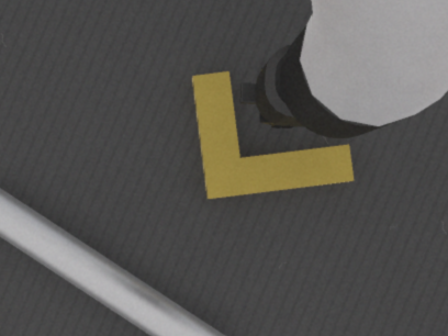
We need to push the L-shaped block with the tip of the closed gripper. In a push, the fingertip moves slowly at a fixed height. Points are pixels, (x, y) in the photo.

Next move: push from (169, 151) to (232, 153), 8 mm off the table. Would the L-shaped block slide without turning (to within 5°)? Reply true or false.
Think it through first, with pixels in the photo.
In the photo, it goes mostly right.
The center of mass is at (254, 151).
The push's line passes through the center of mass.
Pushing right, through the center of mass, slides it with almost no turn.
Answer: true
